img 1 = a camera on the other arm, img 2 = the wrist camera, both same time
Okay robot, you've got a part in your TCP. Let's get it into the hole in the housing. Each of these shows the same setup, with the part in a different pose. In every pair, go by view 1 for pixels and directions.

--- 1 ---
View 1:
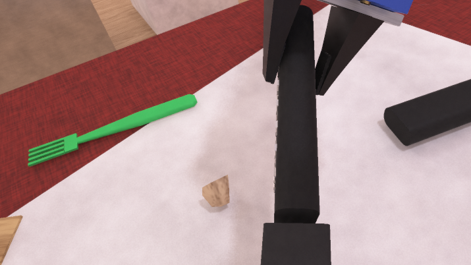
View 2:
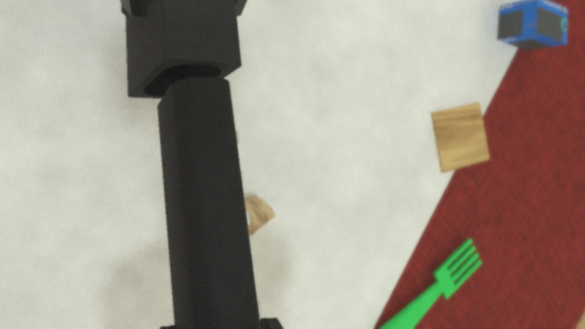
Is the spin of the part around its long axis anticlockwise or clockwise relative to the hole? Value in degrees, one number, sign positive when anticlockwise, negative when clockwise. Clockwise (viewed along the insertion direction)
8
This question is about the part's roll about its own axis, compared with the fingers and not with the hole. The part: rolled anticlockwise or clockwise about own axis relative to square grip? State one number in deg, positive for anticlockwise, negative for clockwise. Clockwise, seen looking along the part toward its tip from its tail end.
-17
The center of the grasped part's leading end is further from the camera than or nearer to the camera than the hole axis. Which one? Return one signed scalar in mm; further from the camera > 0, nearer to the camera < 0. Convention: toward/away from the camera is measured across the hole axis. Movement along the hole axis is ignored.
-5
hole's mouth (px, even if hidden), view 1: [299, 236]

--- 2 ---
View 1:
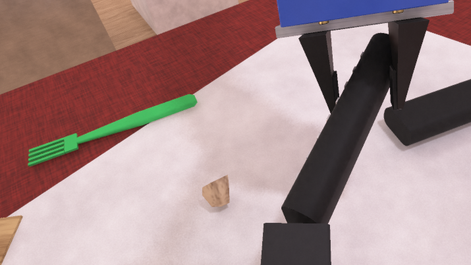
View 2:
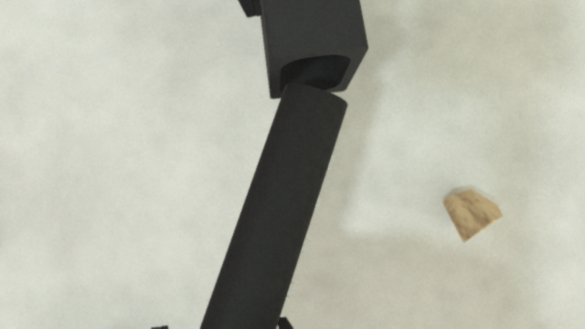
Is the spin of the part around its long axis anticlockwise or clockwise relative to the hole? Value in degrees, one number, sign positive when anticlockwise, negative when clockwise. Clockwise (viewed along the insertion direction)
-2
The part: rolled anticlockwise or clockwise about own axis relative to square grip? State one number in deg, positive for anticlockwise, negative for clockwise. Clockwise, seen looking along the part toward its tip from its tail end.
6
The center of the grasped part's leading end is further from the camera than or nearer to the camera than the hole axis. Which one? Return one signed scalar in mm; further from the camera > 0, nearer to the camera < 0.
6
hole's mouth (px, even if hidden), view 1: [299, 236]

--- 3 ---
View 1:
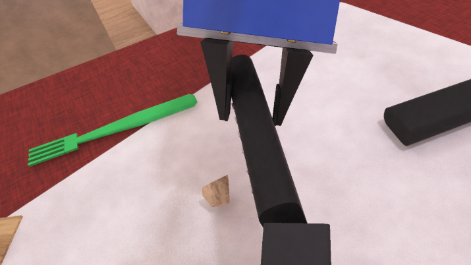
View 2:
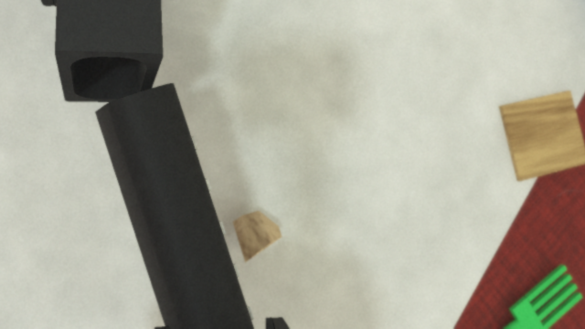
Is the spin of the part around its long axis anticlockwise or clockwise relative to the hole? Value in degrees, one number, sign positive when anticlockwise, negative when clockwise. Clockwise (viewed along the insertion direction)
-6
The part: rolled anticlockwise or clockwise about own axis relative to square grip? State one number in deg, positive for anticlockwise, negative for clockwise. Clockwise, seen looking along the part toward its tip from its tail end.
-22
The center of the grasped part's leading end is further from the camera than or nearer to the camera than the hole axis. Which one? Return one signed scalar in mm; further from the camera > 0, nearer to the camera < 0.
1
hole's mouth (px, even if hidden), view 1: [299, 236]

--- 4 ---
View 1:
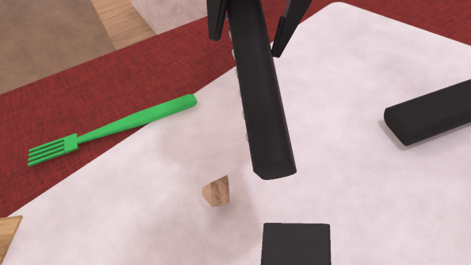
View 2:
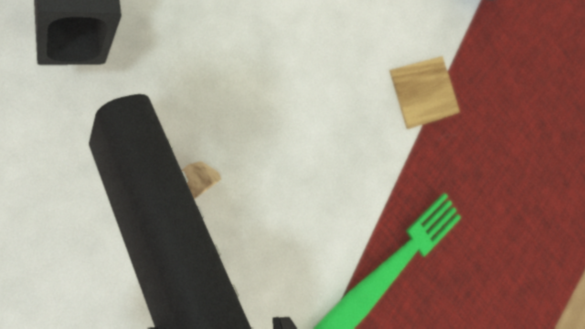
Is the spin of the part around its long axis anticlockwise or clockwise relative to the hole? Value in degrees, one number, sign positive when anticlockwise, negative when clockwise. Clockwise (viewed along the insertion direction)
-3
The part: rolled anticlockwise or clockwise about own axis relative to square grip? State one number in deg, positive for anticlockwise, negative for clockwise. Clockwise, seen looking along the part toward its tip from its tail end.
-21
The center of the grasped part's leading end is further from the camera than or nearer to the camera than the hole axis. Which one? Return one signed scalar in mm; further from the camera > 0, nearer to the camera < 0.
1
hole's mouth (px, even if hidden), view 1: [299, 236]

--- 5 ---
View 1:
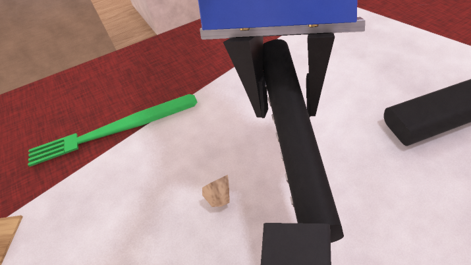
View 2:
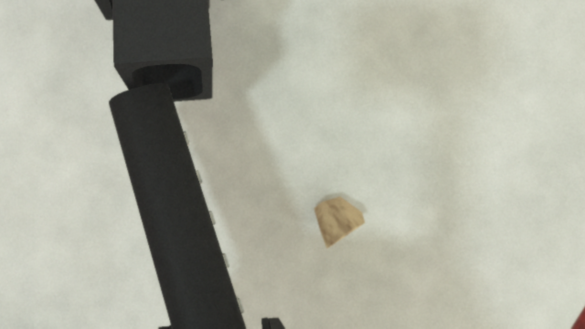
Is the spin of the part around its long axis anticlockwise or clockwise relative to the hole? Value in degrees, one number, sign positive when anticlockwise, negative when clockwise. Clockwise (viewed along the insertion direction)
-6
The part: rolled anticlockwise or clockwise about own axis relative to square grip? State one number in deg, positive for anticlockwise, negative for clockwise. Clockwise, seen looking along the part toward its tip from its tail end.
-6
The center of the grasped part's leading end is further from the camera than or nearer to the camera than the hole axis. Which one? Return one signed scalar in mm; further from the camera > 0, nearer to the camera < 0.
11
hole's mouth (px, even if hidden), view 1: [299, 236]
